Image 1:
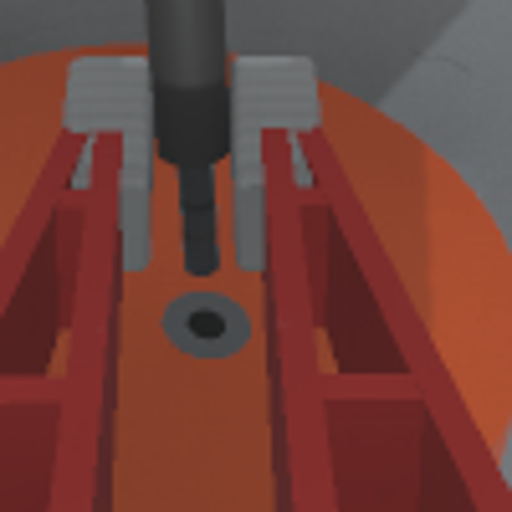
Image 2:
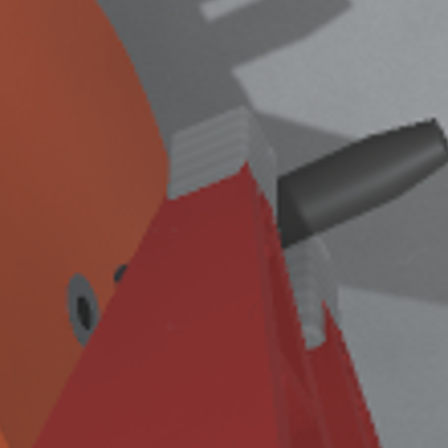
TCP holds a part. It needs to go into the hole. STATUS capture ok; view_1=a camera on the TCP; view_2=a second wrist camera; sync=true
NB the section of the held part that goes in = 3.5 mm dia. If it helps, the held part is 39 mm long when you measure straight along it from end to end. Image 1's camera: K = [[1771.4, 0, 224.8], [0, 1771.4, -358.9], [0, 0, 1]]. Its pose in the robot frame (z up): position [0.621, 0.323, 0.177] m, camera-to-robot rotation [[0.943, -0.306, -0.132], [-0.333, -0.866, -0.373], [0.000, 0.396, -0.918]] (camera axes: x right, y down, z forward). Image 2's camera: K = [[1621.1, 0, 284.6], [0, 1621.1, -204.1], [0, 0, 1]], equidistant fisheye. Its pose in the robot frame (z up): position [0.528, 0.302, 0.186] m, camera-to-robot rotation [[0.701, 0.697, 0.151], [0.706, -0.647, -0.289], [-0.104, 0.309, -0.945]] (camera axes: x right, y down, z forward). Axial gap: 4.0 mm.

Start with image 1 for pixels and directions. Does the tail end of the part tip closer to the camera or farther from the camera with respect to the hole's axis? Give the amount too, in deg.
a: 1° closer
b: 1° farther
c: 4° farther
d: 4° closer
c
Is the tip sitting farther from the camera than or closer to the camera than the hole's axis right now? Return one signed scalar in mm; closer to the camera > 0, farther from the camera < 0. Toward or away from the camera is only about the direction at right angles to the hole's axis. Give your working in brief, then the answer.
Image 1: tip at (202, 269), hole at (206, 324)
Image 2: tip at (120, 283), hole at (84, 312)
Let g be the gap along the axis, d the offset away from image 1's camera, and s the offset to the right in image 1
s ≈ -1.2 mm
In image 1 it looks 4.9 mm out along the axis: 0.72 g + 0.7 d = 4.9
In image 2 it looks 4.4 mm out along the axis: 0.93 g + 0.34 d + 0.17 s = 4.4
Solving: g = 3.8 mm, d = 3.1 mm
=> -3.1
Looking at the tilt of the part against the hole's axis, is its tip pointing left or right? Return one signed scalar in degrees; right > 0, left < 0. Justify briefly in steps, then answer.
Tip at (202, 269)
20 mm back along its center line: (190, 90)
If it were straight, that would be at (227, 103)
The difference has a component of 39.2 px left
At about 10.73 px/mm, that's 39.2 / 10.73 = 3.7 mm
Its tail end leans asin(3.7 / 20) = 11° that way, so its tip points right
=> +11
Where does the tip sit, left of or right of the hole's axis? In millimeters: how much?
Left, 1.2 mm
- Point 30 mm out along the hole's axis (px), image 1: (246, 71)
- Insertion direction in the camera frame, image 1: [-0.12, 0.91, 0.39]
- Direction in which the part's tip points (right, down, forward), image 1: [0.05, 0.95, 0.31]
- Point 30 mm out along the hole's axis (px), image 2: (350, 259)
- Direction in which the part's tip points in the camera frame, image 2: [-0.88, 0.45, 0.15]
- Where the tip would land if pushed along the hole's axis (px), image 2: (86, 289)
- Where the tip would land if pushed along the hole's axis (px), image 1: (197, 300)
